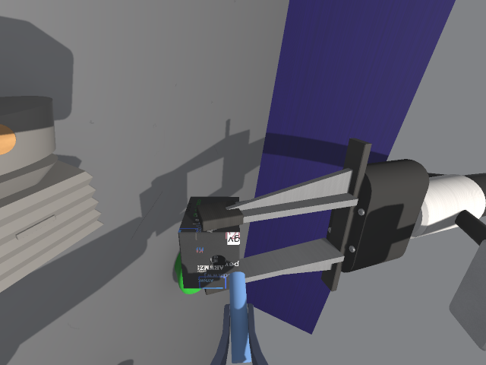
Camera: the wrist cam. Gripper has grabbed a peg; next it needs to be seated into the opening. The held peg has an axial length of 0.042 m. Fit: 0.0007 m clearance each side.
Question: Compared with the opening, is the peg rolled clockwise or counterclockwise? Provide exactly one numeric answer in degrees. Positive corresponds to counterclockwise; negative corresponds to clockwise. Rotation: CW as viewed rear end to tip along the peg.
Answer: +2
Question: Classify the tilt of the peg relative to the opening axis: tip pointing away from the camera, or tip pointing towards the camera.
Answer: towards
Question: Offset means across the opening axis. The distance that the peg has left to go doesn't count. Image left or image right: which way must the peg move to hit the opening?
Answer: Image left
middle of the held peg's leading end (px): (236, 275)
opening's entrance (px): (218, 261)
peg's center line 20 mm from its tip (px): (238, 311)
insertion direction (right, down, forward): [-0.03, -0.41, 0.91]
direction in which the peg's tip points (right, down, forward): [-0.07, -0.70, 0.71]
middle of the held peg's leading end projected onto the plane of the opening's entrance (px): (236, 263)
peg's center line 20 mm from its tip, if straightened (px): (237, 304)
